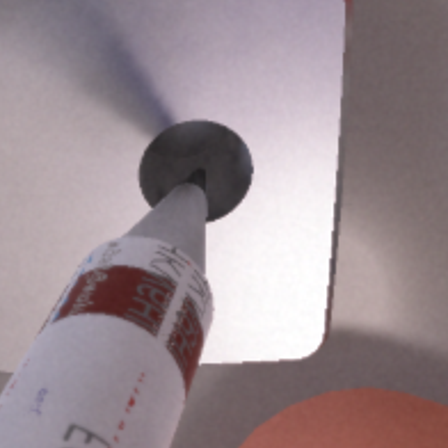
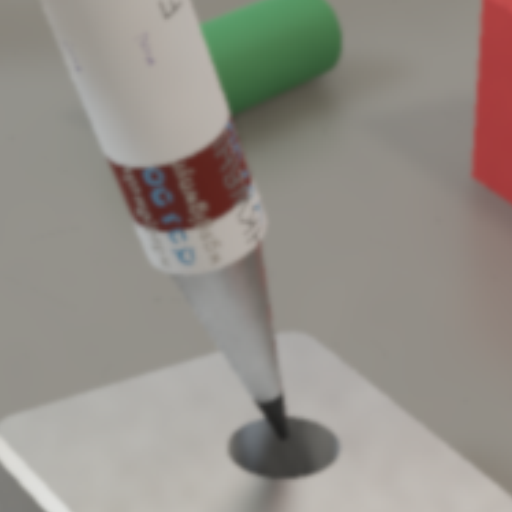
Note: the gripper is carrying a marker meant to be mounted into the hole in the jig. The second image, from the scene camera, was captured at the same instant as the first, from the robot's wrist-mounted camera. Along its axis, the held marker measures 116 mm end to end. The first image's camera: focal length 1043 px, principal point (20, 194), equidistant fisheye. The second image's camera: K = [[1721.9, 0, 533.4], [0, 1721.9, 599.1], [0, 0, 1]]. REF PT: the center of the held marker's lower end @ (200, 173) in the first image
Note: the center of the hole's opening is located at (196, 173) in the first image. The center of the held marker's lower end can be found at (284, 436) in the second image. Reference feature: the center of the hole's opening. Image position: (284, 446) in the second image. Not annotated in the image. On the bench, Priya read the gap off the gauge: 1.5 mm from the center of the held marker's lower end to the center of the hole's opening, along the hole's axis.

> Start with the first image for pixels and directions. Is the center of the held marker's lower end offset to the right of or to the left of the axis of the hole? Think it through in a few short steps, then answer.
Leading end at (200, 173), hole at (196, 173)
Gap along the axis ≈ 1.5 mm
Pushed straight in, it lands at (199, 169)
Its miss has a component of 4.2 px right
Scale that way ≈ 6.01 px/mm
Offset = 4.2 / 6.01 = 0.7 mm
Answer: right
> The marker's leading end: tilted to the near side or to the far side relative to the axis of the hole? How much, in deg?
far side, 6°
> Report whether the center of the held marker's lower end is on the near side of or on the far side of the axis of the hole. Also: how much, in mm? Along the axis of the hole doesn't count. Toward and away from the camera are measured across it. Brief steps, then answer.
The first image: leading end at (200, 173), hole at (196, 173)
The second image: leading end at (284, 436), hole at (284, 446)
Let g be the gap along the axis, d the offset away from the first image's camera, and s the offset to the right in the first image
s ≈ 0.7 mm
In the first image it looks 0.1 mm out along the axis: 0.44 g + 0.9 d = 0.1
In the second image it looks 1.8 mm out along the axis: 0.83 g - 0.39 d + 0.4 s = 1.8
Solving: g = 1.5 mm, d = -0.6 mm
Answer: near side, 0.6 mm
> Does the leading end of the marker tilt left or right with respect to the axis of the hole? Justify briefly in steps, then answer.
Leading end at (200, 173)
50 mm back along its center line: (127, 333)
If it were straight, that would be at (248, 348)
The difference has a component of 112.1 px left
At about 8.14 px/mm, that's 112.1 / 8.14 = 13.8 mm
Its tail end leans asin(13.8 / 50) = 16° that way, so its leading end points right
Answer: right
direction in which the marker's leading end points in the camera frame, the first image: [0.33, -0.41, 0.85]
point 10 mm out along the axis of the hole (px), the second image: (283, 397)
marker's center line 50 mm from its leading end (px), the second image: (190, 193)
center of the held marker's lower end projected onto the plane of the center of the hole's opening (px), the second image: (284, 443)
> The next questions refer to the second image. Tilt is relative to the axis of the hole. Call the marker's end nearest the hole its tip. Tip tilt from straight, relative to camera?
7° away from the camera.
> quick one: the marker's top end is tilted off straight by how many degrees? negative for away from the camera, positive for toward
+7°
